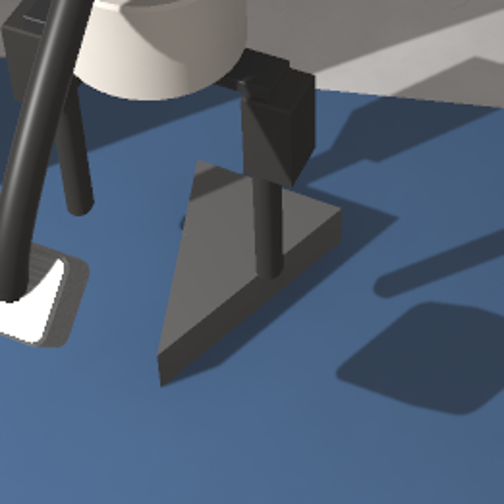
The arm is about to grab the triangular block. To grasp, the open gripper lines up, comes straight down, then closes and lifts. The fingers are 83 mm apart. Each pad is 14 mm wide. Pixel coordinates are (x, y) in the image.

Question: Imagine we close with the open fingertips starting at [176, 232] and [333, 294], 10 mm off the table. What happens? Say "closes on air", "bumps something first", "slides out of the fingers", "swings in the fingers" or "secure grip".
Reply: secure grip
